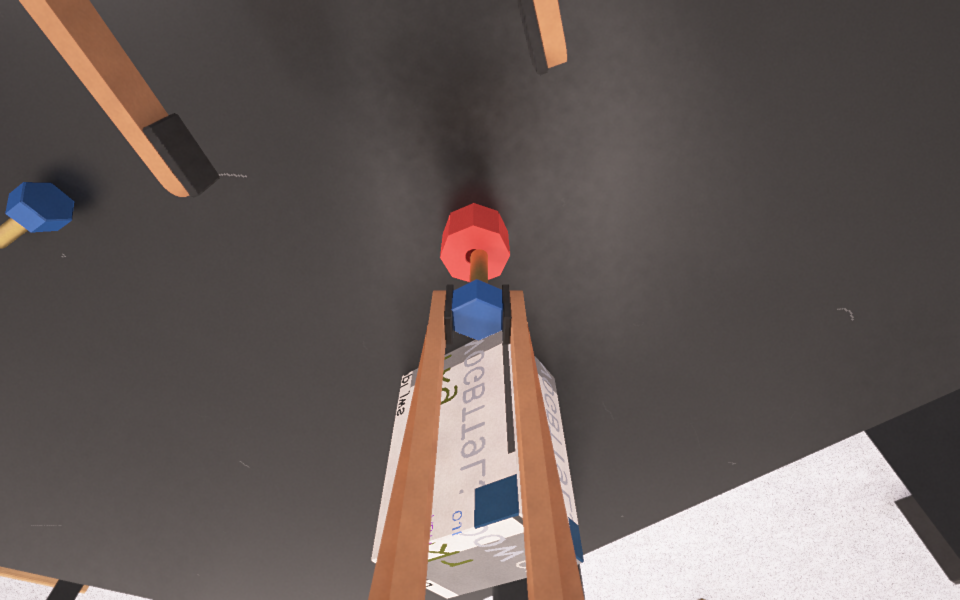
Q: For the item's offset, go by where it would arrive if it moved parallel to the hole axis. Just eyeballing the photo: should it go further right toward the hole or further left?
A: It should go further left.
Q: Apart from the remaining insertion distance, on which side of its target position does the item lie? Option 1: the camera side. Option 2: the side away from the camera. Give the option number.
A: 1
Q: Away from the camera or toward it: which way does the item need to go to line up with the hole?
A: away
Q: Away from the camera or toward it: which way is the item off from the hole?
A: toward
